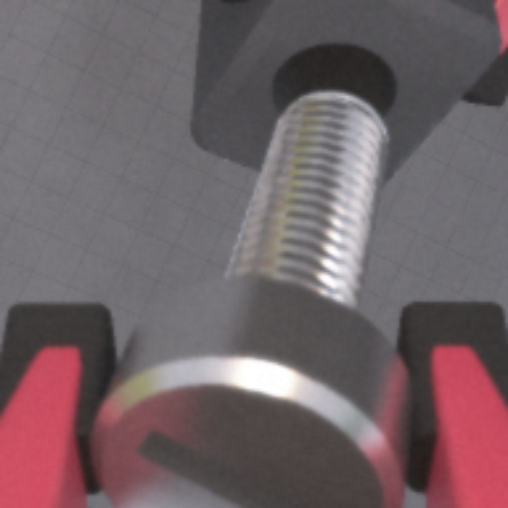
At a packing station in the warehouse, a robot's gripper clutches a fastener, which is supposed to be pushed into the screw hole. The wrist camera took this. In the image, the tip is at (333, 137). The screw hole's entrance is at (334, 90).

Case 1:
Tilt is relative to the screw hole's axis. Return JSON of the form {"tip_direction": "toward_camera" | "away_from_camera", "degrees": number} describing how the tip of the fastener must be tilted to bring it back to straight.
{"tip_direction": "toward_camera", "degrees": 13}
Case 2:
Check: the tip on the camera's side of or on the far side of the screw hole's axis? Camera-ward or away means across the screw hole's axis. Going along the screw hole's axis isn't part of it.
far side
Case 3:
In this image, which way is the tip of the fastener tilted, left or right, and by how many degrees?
Right, 9 degrees
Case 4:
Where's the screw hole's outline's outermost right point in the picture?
(396, 88)
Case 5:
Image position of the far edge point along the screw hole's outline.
(335, 135)
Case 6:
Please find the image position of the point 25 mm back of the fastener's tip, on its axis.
(304, 246)
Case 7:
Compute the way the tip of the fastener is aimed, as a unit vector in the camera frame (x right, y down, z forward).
[0.19, -0.53, 0.83]
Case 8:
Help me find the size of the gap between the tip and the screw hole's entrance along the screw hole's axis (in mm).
6.3
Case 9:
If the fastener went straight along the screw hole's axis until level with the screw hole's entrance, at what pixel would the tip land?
(331, 105)
